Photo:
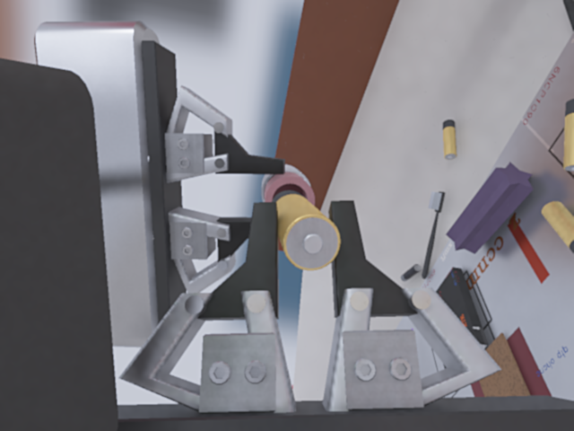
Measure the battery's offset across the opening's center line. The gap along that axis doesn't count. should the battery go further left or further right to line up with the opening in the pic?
further right
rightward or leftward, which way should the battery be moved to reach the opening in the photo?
rightward
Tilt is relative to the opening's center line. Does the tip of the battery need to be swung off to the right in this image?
Yes.
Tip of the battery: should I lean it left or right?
Right.
